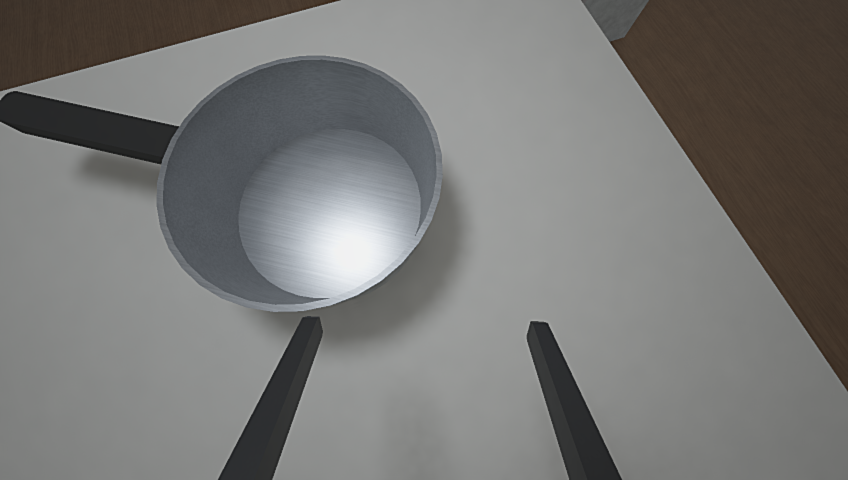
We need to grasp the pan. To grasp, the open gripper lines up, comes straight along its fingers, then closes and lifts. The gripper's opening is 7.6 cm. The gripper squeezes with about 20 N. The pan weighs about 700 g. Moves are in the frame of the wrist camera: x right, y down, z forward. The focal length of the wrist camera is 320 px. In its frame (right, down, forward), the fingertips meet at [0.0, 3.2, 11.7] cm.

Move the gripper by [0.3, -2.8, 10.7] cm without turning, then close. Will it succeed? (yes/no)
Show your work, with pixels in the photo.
Open fingertips: [374, 244] and [482, 246]
Their height above the table: 1.0 cm
Way in: a finger hits the pan at [348, 296].
Answer: no
